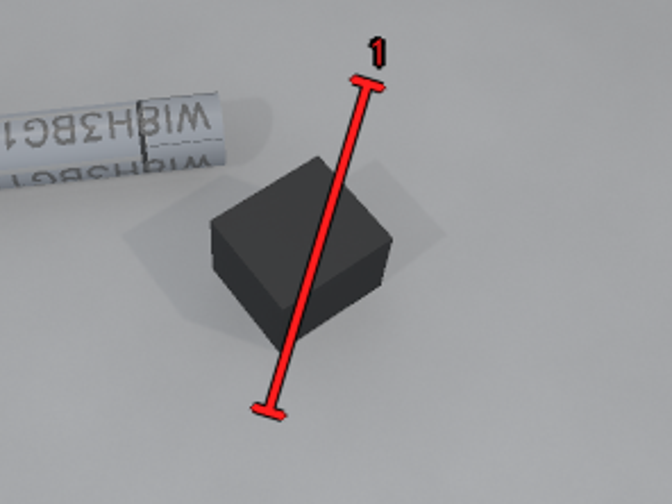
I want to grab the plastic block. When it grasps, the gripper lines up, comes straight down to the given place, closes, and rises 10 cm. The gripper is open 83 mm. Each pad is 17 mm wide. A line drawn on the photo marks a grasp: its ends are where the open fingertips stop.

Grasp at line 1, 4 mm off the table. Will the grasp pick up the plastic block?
Yes.
